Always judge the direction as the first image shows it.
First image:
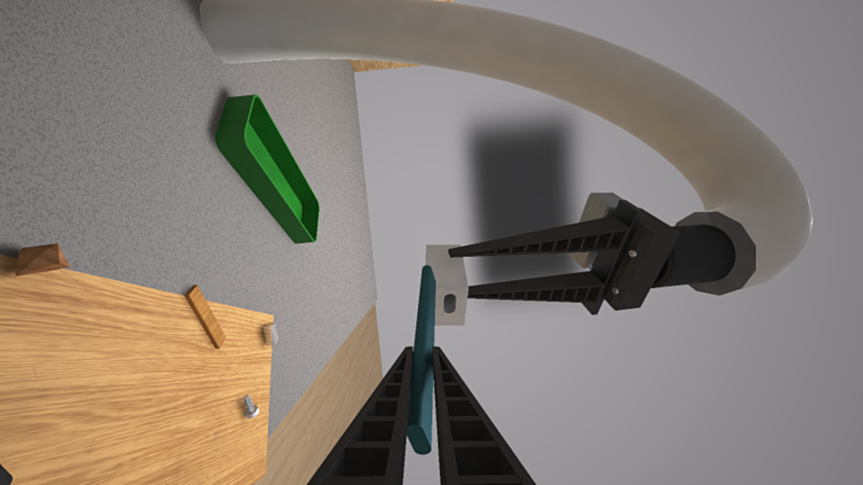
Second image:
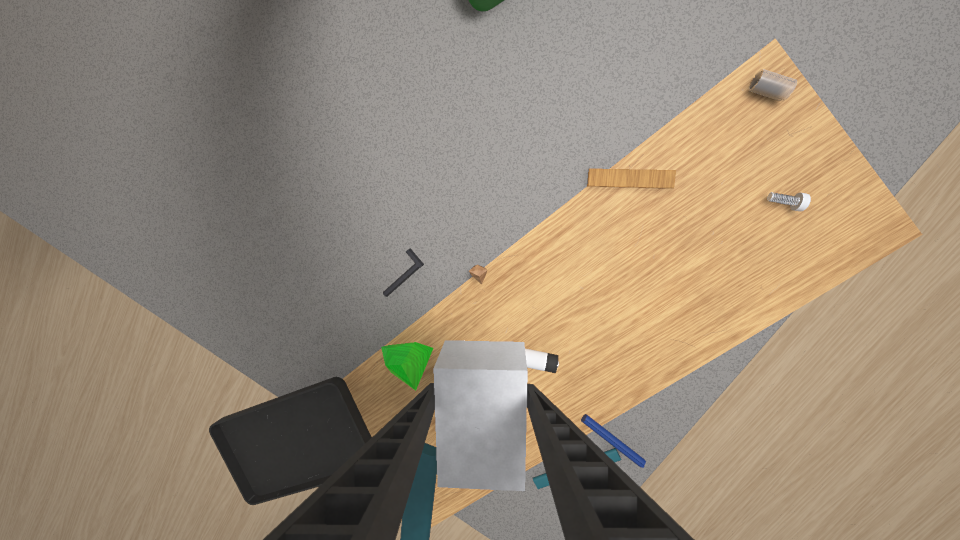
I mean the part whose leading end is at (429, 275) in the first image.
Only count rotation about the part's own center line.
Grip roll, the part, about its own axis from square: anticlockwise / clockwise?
anticlockwise
